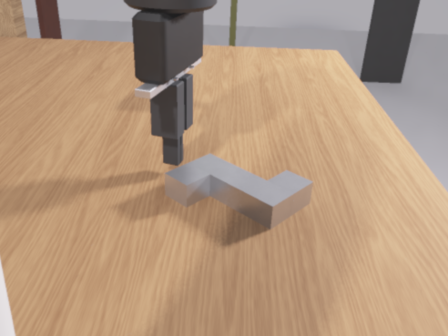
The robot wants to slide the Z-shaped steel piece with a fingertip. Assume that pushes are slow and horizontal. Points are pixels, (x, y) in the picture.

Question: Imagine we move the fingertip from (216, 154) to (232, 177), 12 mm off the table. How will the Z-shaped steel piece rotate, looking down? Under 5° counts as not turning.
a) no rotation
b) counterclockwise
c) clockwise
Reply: b
